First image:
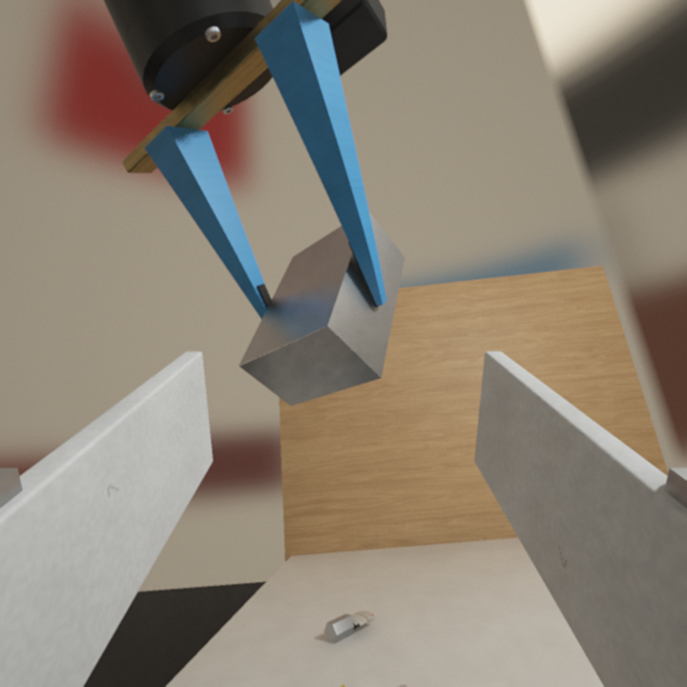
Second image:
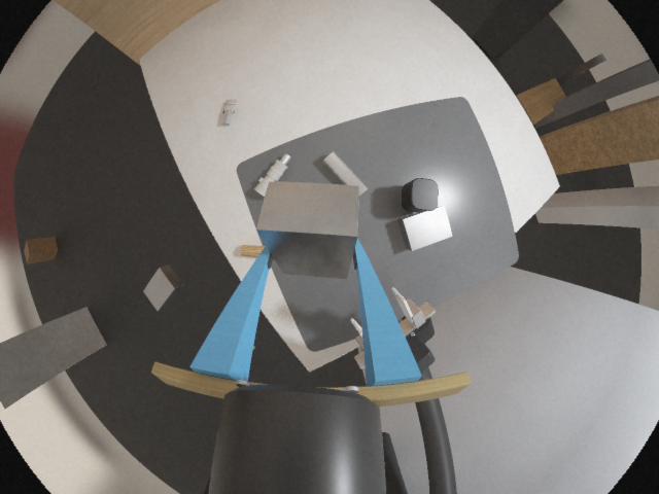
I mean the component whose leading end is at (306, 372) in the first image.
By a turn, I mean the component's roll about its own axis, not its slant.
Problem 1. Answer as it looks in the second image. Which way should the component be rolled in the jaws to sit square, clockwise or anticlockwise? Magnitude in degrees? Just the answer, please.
Anticlockwise, 5°
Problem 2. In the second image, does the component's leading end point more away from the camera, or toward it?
Away
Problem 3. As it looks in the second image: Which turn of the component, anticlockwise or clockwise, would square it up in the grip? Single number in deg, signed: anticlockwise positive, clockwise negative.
5
